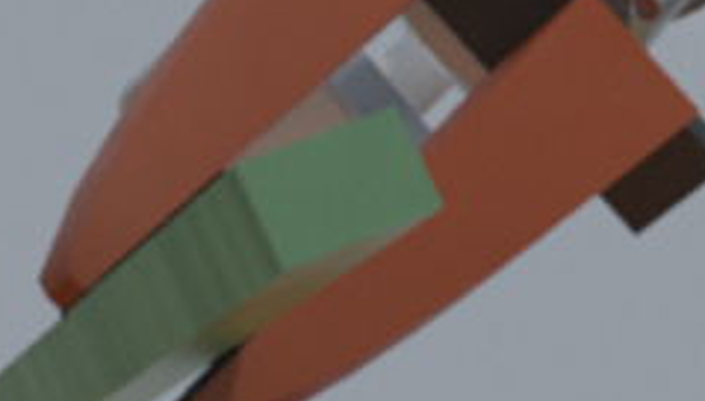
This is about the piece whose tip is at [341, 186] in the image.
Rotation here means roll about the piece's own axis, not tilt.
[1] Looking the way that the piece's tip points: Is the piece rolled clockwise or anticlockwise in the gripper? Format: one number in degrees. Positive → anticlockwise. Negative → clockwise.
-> 19
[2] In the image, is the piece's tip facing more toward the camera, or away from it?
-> toward
